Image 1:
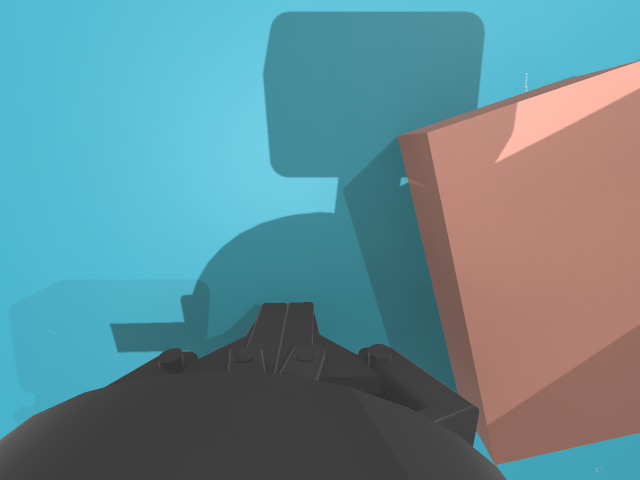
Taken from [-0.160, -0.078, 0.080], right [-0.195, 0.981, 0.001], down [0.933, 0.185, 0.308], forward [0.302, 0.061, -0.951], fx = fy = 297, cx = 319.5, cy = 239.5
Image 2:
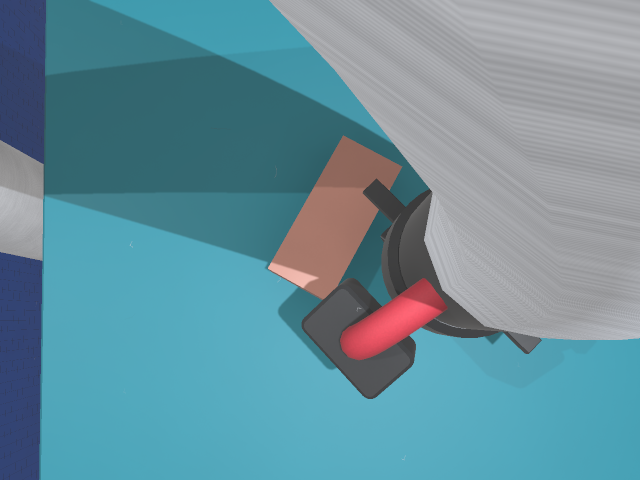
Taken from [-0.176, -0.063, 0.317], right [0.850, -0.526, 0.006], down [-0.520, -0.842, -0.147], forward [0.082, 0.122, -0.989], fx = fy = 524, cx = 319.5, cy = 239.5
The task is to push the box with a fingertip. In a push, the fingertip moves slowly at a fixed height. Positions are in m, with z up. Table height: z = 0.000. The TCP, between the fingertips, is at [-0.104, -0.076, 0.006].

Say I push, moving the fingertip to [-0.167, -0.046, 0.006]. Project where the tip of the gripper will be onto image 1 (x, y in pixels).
[457, 143]

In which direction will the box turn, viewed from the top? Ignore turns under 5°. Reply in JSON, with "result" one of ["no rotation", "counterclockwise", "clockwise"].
{"result": "clockwise"}

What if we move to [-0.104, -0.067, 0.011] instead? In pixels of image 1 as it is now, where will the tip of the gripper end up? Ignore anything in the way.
[319, 359]
